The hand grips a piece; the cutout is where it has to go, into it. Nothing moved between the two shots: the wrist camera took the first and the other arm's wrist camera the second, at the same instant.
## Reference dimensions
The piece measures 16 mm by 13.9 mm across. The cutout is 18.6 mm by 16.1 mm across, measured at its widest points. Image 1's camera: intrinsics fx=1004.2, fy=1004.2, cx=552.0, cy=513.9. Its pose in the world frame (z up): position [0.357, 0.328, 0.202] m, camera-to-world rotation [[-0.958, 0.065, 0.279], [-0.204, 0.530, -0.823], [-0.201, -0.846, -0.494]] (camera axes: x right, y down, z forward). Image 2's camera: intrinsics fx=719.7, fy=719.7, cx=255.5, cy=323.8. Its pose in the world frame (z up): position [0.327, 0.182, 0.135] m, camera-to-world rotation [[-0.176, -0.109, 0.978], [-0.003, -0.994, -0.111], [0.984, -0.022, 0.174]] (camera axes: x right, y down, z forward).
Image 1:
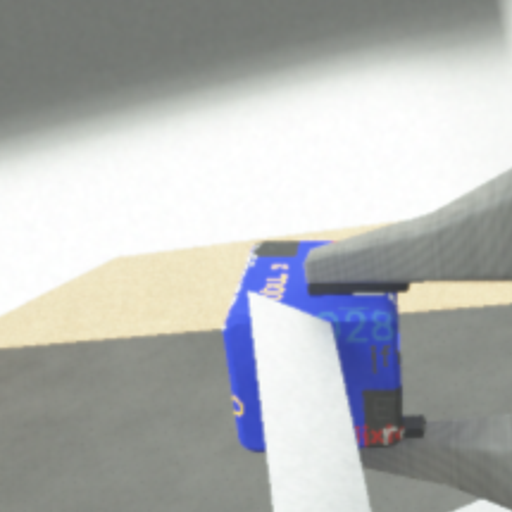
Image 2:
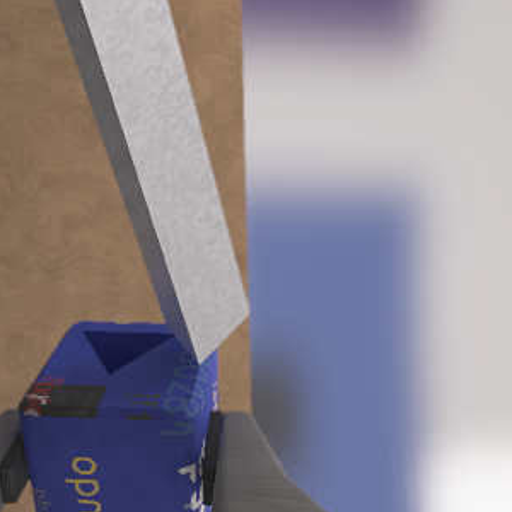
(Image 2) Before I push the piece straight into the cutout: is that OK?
No. Swing the piece's rear end 13° to the right and 6° further from the camera, pivoting on its tip. Shift the piece 15 mm to the left and 3 mm further from the camera. Then guide it straight in.

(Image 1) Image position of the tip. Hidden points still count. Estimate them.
(280, 325)

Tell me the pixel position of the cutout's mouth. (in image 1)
(288, 395)

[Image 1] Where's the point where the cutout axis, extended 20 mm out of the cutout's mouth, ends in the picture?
(279, 442)

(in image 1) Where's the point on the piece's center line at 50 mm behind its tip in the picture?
(306, 505)

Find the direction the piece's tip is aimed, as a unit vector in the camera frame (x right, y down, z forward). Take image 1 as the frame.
[-0.27, -0.68, 0.69]

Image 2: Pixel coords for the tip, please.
(205, 336)

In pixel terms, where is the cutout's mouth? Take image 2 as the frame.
(123, 345)

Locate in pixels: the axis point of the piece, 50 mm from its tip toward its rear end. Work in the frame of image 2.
(118, 55)

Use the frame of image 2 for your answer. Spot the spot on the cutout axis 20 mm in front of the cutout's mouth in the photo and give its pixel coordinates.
(114, 242)

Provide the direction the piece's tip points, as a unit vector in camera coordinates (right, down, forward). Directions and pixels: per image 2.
[0.21, 0.81, 0.54]

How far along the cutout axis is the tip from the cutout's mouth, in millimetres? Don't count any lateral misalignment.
3 mm

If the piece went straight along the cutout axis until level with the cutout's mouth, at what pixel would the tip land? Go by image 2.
(206, 348)

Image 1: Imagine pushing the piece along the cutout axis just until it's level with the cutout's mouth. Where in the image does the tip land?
(281, 321)
